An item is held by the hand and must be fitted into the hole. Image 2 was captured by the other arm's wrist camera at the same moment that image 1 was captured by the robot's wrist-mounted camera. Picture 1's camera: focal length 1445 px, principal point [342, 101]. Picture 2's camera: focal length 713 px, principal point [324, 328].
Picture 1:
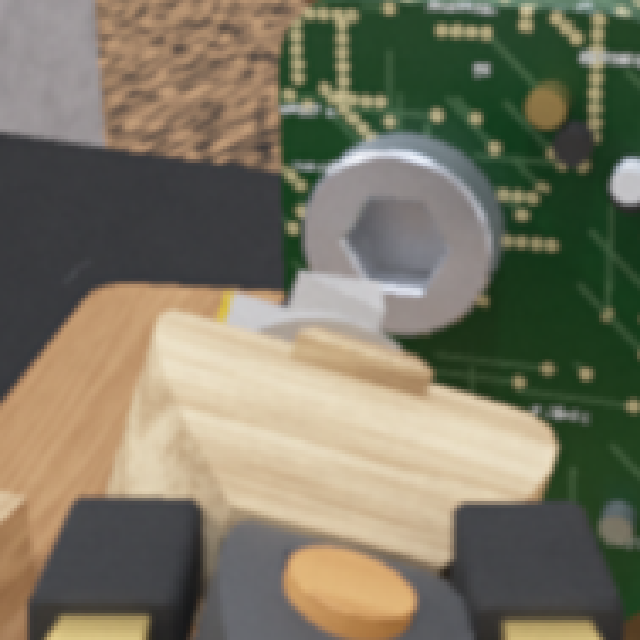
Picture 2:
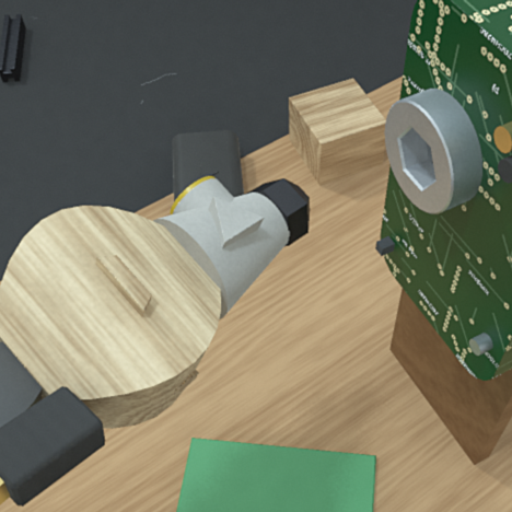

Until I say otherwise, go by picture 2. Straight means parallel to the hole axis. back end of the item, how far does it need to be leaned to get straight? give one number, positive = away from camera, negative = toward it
+18°
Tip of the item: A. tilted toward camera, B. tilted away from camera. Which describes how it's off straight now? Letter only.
B
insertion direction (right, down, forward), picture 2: [0.86, -0.41, 0.29]
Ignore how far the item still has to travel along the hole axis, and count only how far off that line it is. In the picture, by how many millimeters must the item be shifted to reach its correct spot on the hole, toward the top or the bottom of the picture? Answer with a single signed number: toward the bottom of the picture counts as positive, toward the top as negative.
+1.5 mm
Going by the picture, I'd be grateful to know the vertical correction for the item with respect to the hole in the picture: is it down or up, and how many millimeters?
Down, 1.5 mm
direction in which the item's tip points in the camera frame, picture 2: [0.65, -0.52, 0.55]
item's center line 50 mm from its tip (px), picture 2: [100, 325]
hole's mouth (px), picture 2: [416, 159]
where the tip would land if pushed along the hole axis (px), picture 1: [394, 228]
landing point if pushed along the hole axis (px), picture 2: [417, 150]
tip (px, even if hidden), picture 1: [324, 323]
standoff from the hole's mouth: 29.6 mm
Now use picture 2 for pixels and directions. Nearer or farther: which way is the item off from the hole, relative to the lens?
Nearer
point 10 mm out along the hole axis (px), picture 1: [373, 275]
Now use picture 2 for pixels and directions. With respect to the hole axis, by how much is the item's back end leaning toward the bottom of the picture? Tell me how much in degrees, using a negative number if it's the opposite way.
8
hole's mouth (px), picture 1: [394, 245]
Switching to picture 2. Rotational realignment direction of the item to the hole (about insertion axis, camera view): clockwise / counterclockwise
counterclockwise
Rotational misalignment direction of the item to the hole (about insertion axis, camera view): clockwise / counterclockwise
clockwise
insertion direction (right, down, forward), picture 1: [0.30, -0.28, 0.91]
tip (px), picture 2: [299, 199]
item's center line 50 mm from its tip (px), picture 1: [319, 507]
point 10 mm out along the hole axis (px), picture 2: [378, 174]
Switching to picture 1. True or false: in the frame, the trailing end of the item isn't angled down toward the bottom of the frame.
True
